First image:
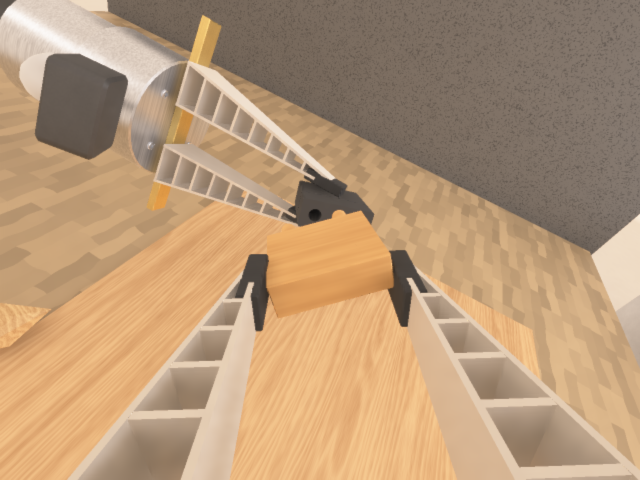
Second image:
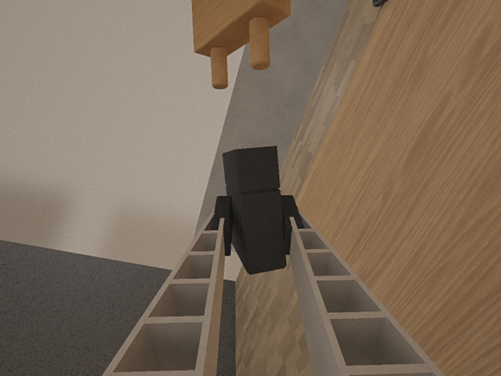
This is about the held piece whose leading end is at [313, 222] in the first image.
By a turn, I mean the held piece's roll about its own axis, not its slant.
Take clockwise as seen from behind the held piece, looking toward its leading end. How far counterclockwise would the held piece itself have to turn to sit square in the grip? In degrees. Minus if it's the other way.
-12
